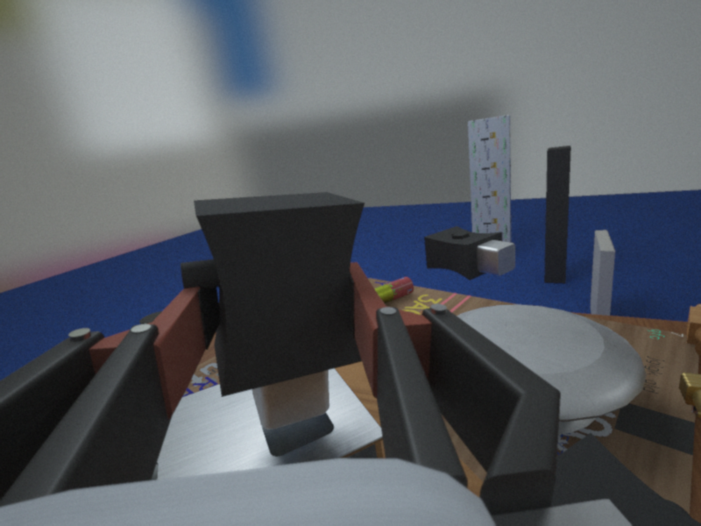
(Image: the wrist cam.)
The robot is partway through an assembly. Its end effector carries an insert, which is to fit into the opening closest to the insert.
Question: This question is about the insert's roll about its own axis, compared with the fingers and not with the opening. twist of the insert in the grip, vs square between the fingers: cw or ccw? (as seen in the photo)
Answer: ccw

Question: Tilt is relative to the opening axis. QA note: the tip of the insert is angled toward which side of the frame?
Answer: Left

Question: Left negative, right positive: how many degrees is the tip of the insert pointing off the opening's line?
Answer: -7°

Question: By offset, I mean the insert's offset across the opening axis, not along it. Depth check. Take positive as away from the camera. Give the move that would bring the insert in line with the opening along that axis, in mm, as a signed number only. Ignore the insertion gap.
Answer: +7
